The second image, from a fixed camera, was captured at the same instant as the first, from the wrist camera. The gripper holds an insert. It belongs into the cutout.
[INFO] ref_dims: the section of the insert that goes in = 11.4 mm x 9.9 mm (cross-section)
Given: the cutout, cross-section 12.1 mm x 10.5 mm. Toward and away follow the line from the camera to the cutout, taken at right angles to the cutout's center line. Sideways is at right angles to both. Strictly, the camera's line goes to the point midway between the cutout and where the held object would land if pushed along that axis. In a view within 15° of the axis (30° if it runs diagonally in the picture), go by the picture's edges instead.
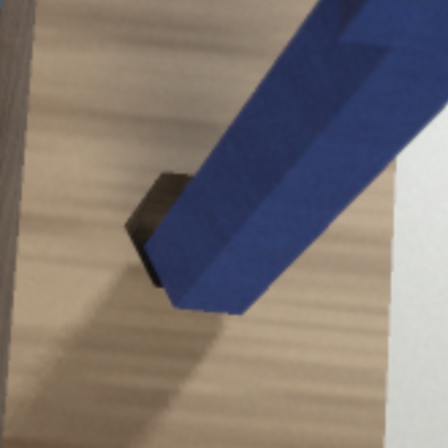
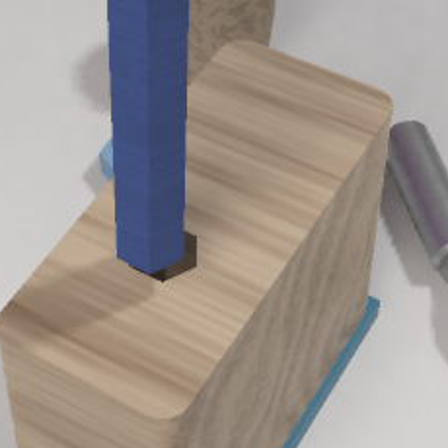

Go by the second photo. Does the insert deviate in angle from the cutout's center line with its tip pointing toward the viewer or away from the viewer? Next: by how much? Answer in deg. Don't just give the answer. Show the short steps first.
Tip at (150, 244)
30 mm back along its center line: (149, 111)
If it were straight, that would be at (144, 102)
The difference has a component of 8.7 px toward the viewer
At about 5.27 px/mm, that's 8.7 / 5.27 = 1.7 mm
Its top leans asin(1.7 / 30) = 3° that way, so its tip points away from the viewer
So: 3° away
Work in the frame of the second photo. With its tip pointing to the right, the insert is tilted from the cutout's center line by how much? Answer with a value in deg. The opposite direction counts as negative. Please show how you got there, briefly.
Tip at (150, 244)
30 mm back along its center line: (149, 111)
If it were straight, that would be at (144, 102)
The difference has a component of 4.7 px to the right
At about 7.46 px/mm, that's 4.7 / 7.46 = 0.6 mm
Its top leans asin(0.6 / 30) = 1° that way, so its tip points to the left
So: -1
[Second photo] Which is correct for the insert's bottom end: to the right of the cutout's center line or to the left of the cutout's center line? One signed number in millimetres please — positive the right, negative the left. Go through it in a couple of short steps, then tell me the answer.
Tip at (150, 244), cutout at (163, 251)
Gap along the axis ≈ 6.4 mm
Pushed straight in, it lands at (151, 271)
Its miss has a component of 12.2 px to the left
Scale that way ≈ 6.51 px/mm
Offset = 12.2 / 6.51 = 1.9 mm
So: -1.9
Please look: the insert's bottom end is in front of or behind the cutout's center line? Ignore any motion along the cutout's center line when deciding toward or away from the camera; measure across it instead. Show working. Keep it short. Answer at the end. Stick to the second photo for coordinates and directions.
The second photo: tip at (150, 244), cutout at (163, 251)
The first photo: tip at (210, 255), cutout at (192, 232)
Let g be the gap along the axis, d the offset away from the second photo's camera, and s the offset to the right in the second photo
s ≈ -1.9 mm
In the second photo it looks 1.1 mm out along the axis: 0.63 g + 0.78 d + 0.01 s = 1.1
In the first photo it looks 2.2 mm across the axis (right is positive): -0.84 d + 0.55 s = 2.2
Solving: g = 6.6 mm, d = -3.9 mm
So: In front
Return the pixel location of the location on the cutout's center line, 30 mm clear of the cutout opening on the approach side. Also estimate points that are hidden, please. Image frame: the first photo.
(270, 92)
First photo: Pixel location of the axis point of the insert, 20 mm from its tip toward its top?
(275, 177)
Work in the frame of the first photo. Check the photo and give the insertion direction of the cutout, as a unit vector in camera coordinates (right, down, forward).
[-0.05, 0.18, 0.98]
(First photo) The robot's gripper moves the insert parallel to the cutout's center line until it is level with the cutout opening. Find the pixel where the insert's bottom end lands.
(195, 279)
